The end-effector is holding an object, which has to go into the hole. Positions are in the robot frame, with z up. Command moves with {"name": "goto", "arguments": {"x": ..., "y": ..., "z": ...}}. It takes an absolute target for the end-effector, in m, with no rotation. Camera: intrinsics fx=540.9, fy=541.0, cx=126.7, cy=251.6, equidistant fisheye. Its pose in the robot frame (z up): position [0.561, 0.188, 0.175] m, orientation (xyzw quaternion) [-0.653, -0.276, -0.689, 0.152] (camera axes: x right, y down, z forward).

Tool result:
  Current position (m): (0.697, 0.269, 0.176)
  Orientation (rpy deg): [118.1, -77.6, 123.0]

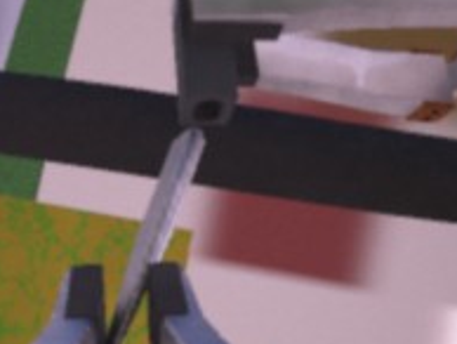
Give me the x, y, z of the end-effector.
(0.697, 0.269, 0.176)
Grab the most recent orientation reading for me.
[118.1, -77.6, 123.0]
